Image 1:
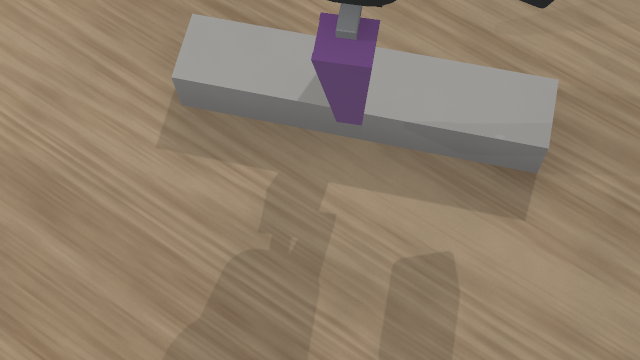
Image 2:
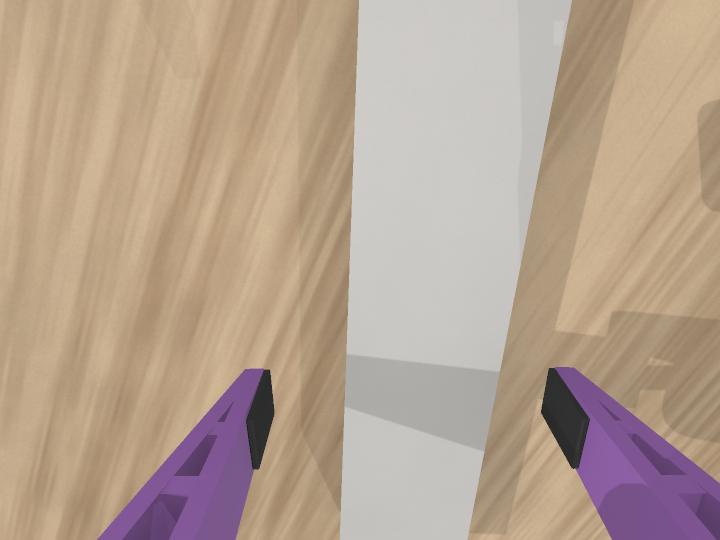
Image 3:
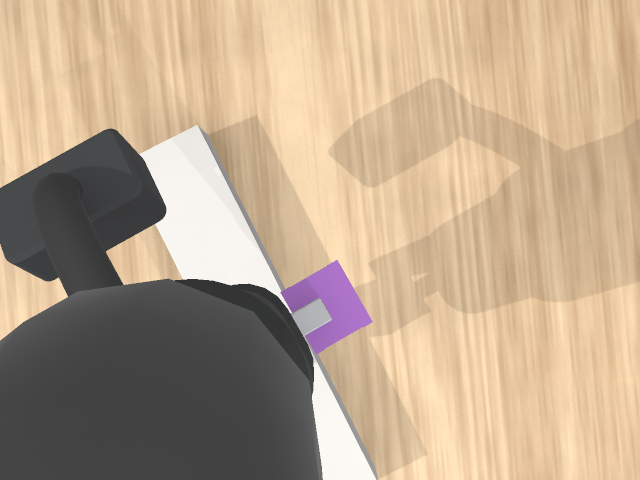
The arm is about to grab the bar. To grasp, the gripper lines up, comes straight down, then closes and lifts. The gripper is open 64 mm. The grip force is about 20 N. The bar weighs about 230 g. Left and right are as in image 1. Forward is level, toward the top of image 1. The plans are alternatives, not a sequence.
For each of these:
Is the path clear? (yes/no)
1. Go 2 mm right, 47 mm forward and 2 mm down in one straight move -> yes
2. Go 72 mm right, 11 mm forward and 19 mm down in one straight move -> no
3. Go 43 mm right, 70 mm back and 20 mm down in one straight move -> no
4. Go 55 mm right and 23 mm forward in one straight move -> yes
